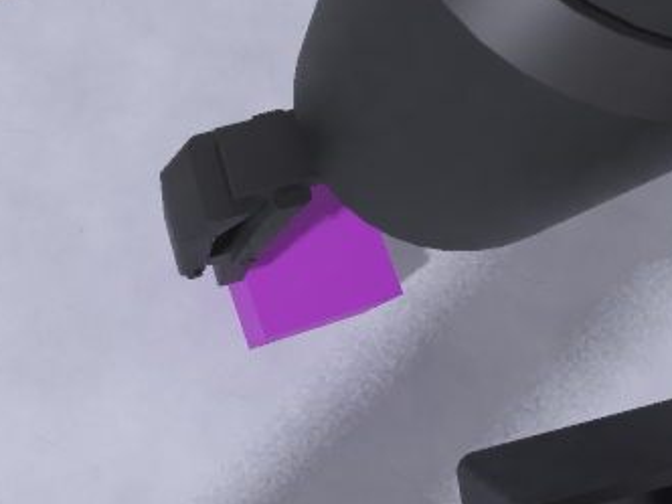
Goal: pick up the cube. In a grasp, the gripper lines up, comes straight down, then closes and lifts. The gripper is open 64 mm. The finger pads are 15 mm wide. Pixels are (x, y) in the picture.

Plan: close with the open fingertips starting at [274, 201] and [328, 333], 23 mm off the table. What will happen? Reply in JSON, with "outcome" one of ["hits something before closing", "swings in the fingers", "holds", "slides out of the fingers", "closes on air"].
{"outcome": "holds"}
